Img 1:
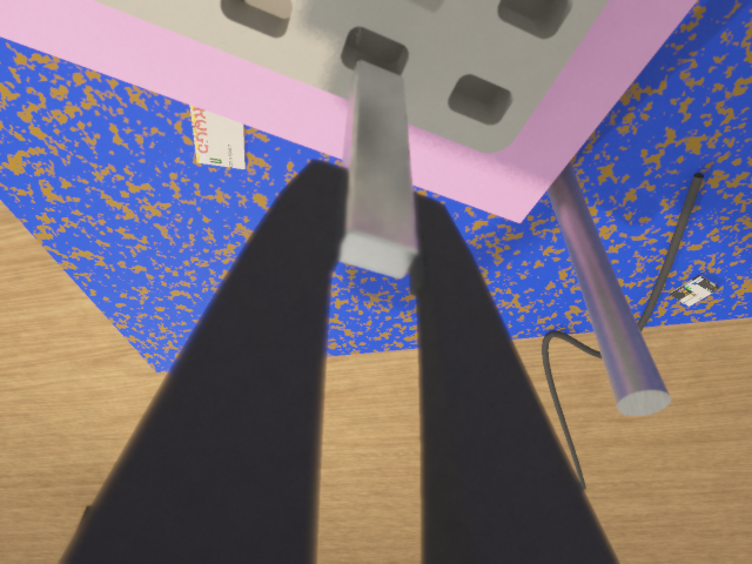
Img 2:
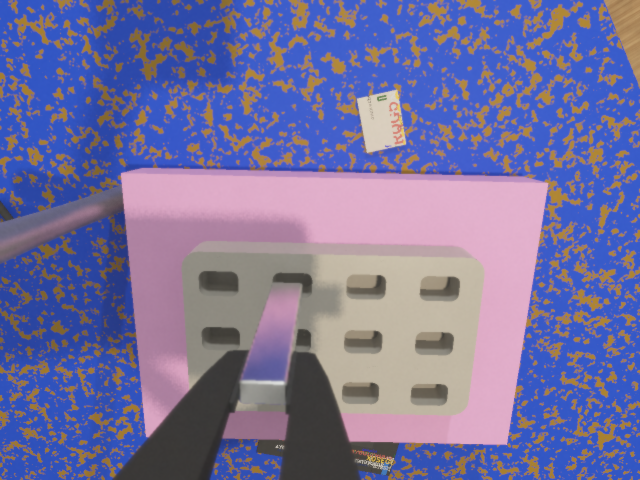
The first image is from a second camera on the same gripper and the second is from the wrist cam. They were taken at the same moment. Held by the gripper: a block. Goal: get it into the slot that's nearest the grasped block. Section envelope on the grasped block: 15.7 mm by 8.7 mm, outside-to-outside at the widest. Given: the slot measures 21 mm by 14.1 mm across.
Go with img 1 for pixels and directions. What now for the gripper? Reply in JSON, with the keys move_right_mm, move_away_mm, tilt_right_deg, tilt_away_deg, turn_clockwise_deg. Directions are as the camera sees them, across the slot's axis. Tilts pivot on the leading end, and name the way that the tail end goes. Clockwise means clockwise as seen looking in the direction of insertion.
{"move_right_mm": -1.2, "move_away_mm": -2.4, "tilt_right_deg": -2, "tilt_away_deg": 2, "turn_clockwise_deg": 0}
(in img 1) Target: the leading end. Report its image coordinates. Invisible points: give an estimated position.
(376, 80)
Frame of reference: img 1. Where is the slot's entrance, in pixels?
(374, 56)
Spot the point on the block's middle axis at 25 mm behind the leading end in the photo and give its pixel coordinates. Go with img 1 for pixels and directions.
(376, 118)
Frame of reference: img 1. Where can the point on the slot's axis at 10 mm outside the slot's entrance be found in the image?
(373, 69)
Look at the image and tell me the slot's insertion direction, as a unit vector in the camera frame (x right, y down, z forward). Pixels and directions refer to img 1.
[0.03, -0.72, 0.69]
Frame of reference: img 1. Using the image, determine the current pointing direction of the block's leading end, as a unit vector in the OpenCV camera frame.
[0.00, -0.70, 0.71]
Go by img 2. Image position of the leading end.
(287, 290)
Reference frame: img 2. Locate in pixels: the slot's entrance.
(292, 285)
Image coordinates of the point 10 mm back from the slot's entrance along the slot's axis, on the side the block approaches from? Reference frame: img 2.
(291, 292)
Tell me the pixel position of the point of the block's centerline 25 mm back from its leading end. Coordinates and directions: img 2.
(281, 312)
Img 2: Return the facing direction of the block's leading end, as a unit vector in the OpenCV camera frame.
[0.02, -0.29, 0.96]
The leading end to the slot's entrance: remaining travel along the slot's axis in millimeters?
12.1 mm
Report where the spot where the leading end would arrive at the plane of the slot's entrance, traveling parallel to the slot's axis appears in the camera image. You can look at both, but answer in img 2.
(288, 281)
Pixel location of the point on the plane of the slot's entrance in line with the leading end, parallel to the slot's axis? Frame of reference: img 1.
(378, 64)
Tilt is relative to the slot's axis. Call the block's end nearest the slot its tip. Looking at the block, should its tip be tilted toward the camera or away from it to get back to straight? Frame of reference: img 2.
away
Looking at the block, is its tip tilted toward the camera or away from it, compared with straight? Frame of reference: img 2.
toward
